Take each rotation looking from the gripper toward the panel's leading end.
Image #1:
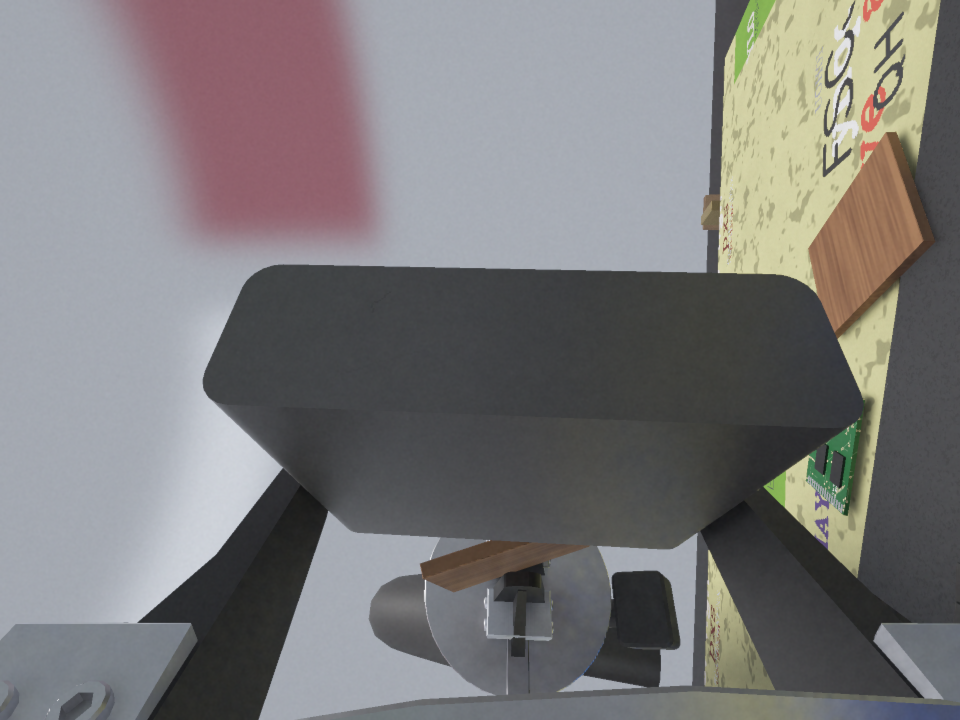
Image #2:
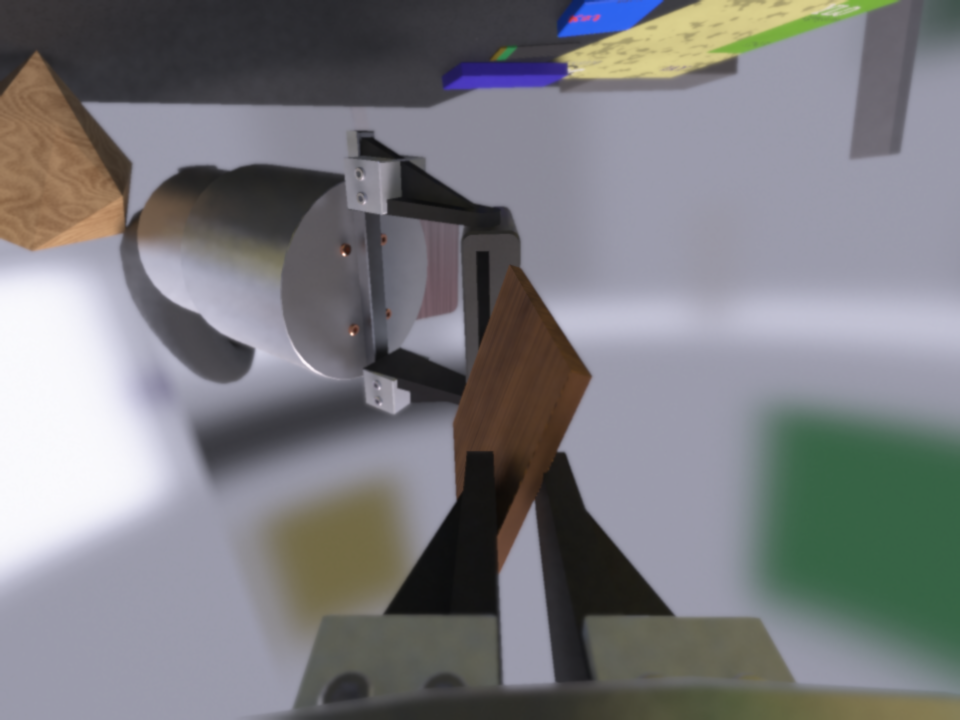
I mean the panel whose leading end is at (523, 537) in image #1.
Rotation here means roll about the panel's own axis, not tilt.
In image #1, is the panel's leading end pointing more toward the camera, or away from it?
toward

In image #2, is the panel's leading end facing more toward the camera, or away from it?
away

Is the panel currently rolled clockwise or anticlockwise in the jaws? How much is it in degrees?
clockwise, 18.6 deg
